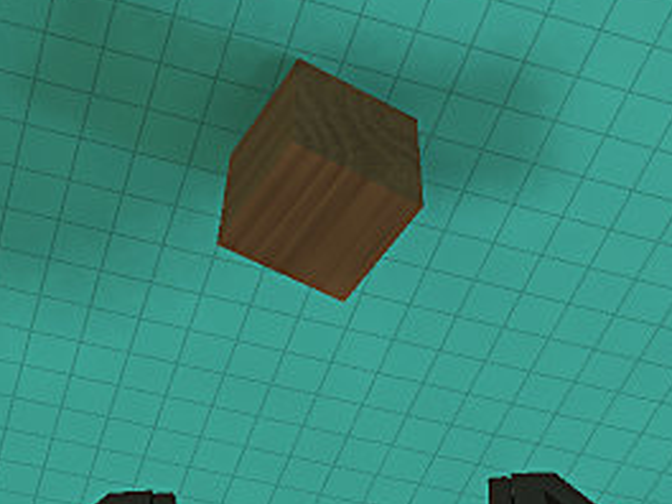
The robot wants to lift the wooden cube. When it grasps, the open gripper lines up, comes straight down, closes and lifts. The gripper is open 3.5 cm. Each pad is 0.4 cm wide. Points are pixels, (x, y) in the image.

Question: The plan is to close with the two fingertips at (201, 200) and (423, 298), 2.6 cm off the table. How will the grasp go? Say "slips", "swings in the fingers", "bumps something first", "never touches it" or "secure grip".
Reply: never touches it
